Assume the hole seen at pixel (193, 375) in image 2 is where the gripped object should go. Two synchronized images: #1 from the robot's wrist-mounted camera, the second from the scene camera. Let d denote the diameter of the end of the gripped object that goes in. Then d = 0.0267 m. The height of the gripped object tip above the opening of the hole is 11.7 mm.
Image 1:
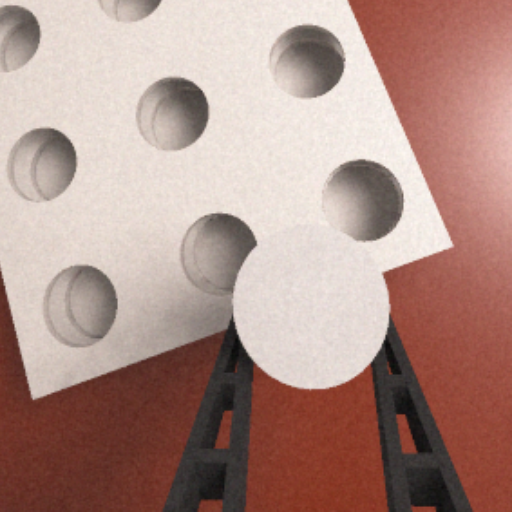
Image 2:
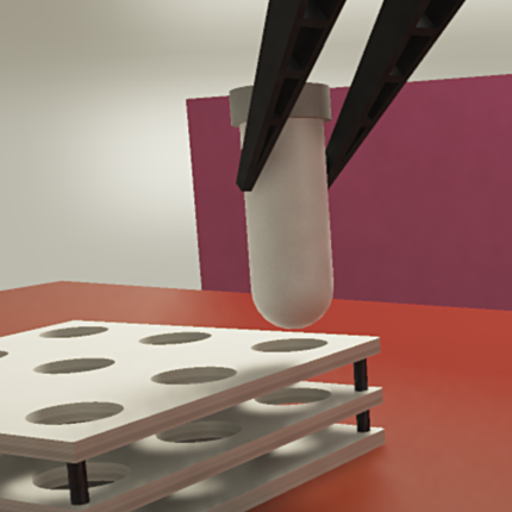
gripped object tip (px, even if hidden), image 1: (310, 296)
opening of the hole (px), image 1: (218, 253)
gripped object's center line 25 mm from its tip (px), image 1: (310, 298)
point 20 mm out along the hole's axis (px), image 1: (206, 256)
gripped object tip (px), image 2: (295, 328)
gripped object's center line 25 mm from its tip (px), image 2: (290, 250)
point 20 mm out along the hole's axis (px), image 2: (188, 313)
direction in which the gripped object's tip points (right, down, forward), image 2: [0.06, 0.99, 0.11]
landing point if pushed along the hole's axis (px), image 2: (297, 363)
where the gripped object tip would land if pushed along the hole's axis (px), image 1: (312, 292)
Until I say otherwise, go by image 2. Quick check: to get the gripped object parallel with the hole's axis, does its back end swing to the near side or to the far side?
near side
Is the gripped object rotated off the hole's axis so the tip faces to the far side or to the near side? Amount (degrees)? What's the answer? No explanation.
6° to the near side
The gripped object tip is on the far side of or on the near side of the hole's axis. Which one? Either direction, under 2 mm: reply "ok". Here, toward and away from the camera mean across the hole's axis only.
far side
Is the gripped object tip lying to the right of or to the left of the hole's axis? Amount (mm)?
33.6 mm right
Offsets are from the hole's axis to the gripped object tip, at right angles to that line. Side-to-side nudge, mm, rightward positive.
-33.6 mm
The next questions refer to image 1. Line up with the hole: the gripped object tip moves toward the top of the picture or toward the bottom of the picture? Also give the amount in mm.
12.4 mm up
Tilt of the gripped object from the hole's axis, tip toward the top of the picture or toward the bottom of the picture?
down
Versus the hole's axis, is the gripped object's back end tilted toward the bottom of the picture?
no
